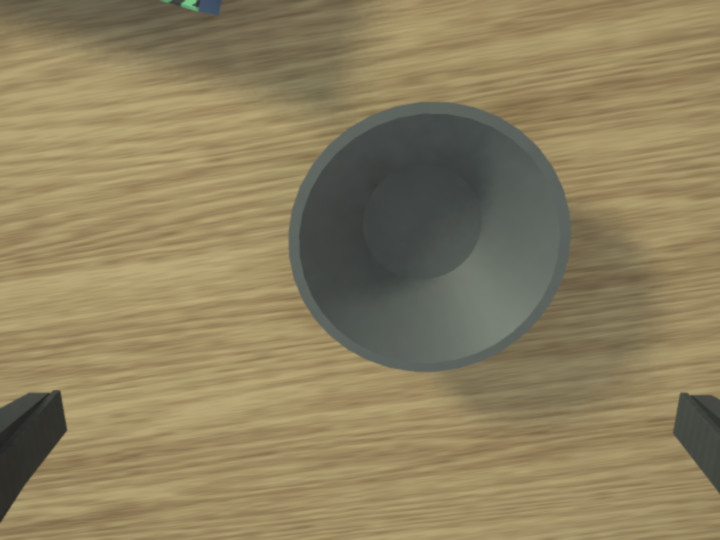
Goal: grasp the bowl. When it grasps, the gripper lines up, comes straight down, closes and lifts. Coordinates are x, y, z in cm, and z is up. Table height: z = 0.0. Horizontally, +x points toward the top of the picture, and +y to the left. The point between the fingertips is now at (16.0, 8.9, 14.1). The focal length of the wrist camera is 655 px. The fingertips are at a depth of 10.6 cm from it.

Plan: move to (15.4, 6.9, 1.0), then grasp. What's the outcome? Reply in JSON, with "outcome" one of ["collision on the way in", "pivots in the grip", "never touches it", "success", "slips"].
{"outcome": "success"}

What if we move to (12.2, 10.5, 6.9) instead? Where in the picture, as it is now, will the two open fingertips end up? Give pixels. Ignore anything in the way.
(138, 393) and (484, 394)

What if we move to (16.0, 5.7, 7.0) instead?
(301, 268) and (678, 269)

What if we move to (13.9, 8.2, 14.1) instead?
(121, 514) and (696, 518)
